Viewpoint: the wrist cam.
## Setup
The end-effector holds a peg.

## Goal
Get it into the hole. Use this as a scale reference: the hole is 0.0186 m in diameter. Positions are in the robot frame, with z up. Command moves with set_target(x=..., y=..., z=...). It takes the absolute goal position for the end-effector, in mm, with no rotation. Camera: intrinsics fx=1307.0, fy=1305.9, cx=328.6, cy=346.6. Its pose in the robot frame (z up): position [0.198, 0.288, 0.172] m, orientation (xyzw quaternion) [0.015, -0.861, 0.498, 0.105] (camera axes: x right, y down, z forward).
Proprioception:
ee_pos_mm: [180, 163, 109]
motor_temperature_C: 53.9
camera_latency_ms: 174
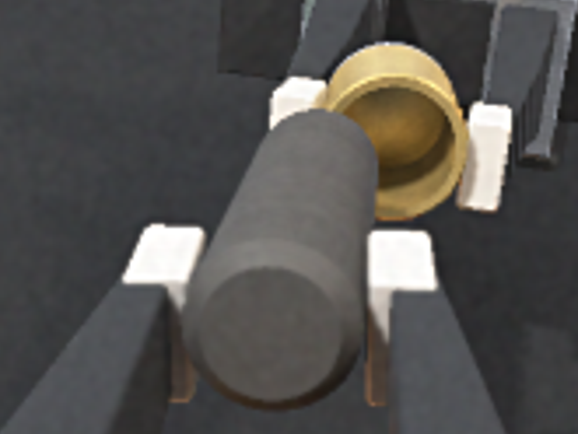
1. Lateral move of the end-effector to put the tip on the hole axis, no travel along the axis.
set_target(x=169, y=164, z=111)

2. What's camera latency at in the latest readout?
174 ms
